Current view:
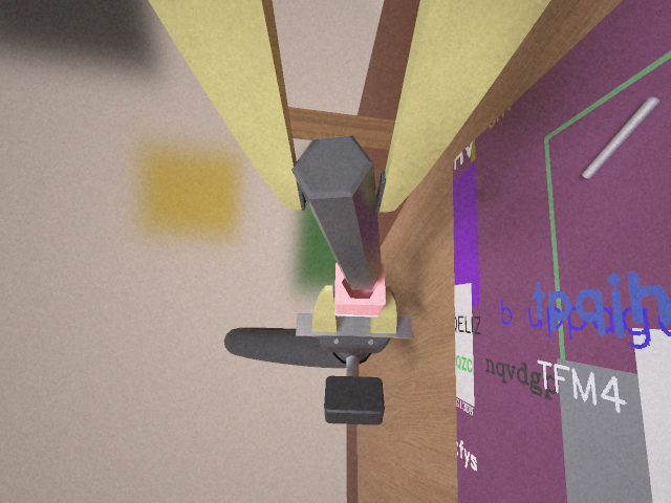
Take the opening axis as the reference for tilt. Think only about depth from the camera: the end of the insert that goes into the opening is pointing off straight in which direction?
Away from the camera
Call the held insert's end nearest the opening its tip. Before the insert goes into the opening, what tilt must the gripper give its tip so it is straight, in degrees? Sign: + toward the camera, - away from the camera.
+7°
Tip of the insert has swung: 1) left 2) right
2
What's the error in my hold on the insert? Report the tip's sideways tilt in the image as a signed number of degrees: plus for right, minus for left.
8°
